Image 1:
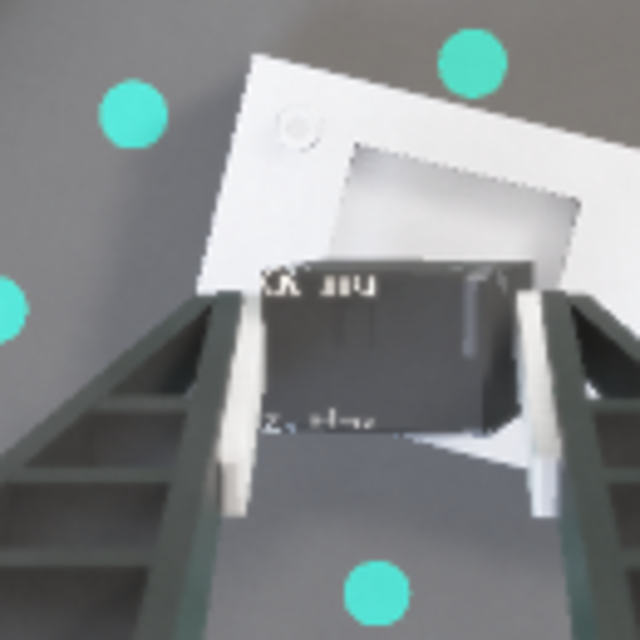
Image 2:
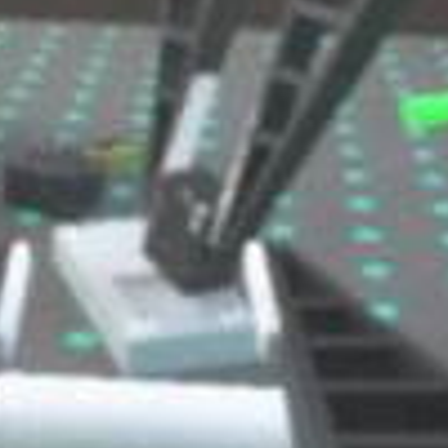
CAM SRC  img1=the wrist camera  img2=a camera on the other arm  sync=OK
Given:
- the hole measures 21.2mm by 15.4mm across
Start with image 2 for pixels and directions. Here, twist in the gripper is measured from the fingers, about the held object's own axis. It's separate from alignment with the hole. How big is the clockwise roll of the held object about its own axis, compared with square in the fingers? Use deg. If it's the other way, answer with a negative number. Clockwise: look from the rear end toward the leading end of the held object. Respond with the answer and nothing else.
0
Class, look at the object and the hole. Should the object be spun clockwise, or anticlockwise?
clockwise
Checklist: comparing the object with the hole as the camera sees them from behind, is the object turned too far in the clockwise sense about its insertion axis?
No
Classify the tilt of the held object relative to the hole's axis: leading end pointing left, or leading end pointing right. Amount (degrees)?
left, 8 deg
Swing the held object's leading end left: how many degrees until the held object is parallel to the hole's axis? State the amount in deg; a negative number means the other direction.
-8
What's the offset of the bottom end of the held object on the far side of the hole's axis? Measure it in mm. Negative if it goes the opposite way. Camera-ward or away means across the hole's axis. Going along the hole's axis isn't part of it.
3
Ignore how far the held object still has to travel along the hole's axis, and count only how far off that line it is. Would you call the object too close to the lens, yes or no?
No
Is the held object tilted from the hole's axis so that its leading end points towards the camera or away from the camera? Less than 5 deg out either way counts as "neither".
away
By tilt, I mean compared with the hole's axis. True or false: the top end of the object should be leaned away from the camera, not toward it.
True
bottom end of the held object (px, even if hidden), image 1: (428, 332)
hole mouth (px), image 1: (446, 254)
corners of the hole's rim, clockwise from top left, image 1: (354, 142), (581, 199), (538, 365), (313, 308)
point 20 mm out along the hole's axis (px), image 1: (447, 256)
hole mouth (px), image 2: (155, 291)
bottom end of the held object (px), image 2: (185, 272)
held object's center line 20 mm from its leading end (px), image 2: (202, 196)
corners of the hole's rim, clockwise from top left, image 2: (109, 275), (172, 268), (204, 307), (137, 315)
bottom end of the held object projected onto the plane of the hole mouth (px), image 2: (185, 287)
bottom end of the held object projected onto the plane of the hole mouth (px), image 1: (429, 330)
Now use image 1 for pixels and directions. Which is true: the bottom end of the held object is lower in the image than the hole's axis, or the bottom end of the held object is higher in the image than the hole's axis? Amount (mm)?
lower, 7 mm
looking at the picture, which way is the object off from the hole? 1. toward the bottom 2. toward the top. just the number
1
